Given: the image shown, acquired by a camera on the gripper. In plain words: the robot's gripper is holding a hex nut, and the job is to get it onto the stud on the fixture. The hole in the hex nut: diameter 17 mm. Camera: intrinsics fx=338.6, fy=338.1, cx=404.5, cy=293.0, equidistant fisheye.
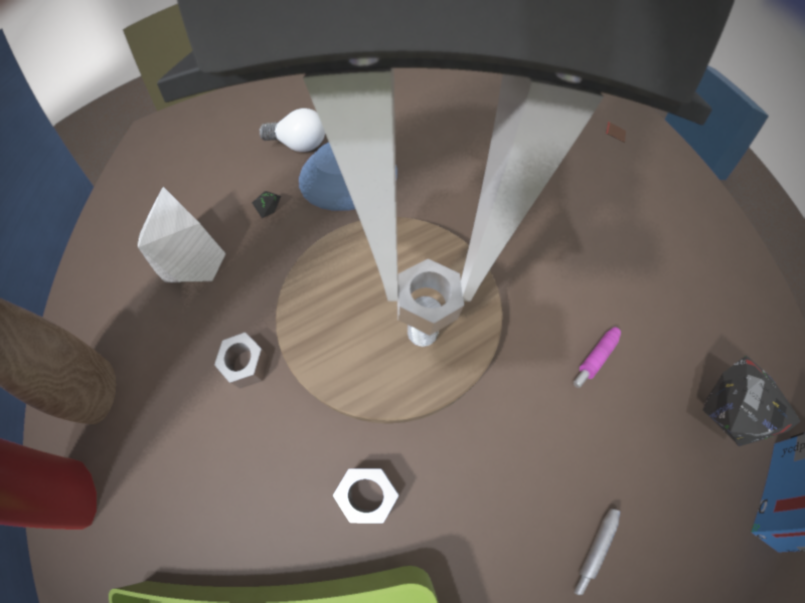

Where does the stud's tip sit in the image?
(425, 310)

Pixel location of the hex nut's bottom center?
(426, 304)

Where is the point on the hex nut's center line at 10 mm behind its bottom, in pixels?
(429, 293)

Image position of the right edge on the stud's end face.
(441, 312)

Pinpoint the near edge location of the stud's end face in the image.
(423, 324)

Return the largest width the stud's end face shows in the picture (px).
32 px

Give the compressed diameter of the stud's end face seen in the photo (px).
28 px

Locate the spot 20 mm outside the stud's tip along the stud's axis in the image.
(428, 287)

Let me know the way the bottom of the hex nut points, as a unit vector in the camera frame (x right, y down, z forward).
[-0.06, 0.48, 0.88]

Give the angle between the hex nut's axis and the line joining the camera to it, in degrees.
27°

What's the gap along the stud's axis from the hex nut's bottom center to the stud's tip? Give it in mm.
6 mm

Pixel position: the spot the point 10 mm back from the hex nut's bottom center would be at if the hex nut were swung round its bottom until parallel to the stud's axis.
(428, 293)

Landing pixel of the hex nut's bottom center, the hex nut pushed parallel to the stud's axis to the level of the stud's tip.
(426, 310)

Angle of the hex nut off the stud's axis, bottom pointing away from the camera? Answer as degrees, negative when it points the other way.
1
